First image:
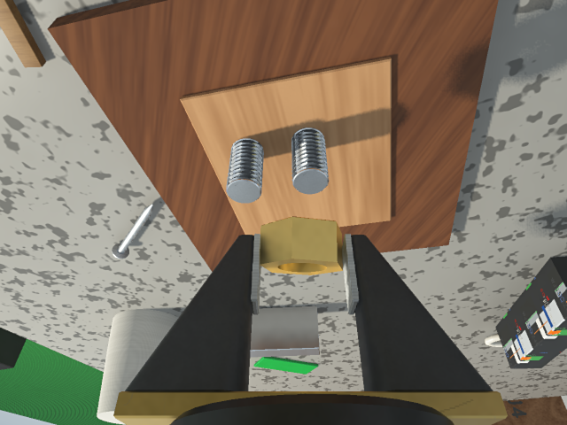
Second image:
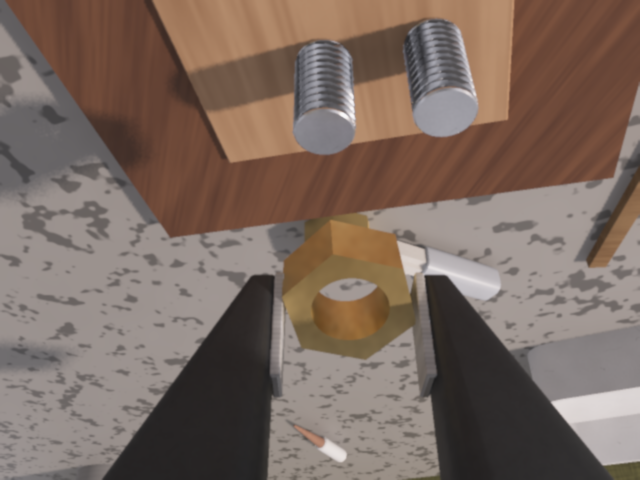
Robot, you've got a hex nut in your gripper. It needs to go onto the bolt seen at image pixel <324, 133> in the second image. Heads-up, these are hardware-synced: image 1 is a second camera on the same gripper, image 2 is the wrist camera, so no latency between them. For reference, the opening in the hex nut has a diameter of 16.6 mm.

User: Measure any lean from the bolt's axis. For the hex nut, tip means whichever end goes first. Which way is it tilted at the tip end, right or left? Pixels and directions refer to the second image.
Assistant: left

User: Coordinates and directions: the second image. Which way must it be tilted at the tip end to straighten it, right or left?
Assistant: right

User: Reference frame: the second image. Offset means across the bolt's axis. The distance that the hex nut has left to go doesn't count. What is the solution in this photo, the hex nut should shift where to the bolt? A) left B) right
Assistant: A

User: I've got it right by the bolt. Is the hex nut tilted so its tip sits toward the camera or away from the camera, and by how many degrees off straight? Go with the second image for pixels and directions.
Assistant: Tip away from the camera, 21°

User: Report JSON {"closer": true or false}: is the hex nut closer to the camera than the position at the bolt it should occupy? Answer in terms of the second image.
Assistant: {"closer": false}

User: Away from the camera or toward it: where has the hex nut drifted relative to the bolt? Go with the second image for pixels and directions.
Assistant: Away from it
